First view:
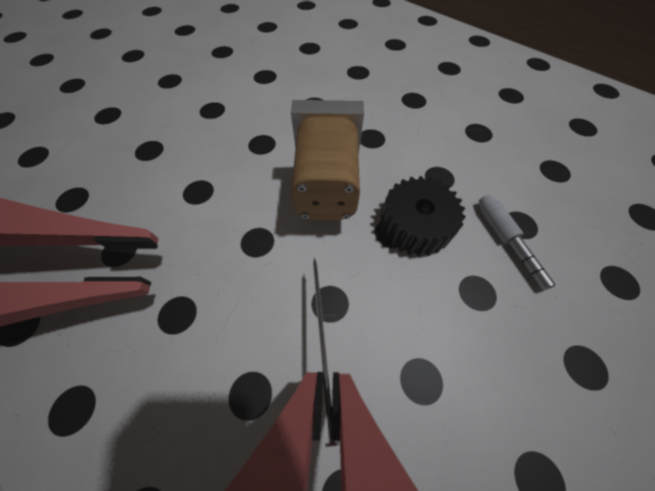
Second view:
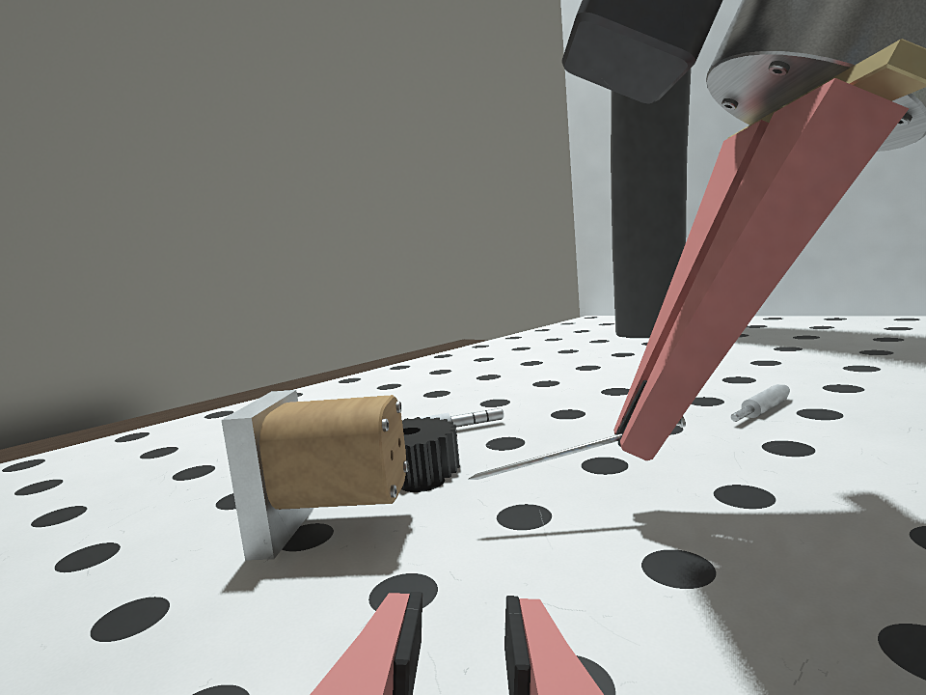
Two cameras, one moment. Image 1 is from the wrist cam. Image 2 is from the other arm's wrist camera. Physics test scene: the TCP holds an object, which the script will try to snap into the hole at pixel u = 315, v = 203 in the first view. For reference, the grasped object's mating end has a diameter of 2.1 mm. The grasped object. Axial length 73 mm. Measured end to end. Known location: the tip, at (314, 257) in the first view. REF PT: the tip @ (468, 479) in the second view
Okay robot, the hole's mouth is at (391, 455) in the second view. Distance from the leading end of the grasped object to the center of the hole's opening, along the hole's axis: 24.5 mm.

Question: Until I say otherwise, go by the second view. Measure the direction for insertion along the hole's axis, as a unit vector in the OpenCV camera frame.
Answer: [-0.99, 0.08, 0.10]
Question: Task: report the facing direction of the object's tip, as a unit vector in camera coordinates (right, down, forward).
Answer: [-0.96, 0.27, 0.00]
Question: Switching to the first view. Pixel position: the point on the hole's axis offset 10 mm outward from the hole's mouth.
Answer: (314, 220)
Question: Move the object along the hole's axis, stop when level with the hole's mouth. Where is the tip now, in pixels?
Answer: (316, 214)
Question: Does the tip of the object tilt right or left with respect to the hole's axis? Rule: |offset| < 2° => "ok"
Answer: left
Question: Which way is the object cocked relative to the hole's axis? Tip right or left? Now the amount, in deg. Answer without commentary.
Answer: 7° left
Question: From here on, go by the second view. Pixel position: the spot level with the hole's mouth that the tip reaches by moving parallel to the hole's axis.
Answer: (395, 483)
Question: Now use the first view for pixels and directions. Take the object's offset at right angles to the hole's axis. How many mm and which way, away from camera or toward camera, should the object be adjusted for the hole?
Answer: 9.9 mm toward the camera.
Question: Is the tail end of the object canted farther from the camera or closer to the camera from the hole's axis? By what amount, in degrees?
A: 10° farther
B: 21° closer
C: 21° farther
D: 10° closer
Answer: D
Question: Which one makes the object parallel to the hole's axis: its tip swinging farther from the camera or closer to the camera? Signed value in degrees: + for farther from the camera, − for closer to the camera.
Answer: -10
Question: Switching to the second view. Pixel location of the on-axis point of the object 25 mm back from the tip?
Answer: (541, 459)
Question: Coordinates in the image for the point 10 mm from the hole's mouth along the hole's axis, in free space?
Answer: (421, 453)
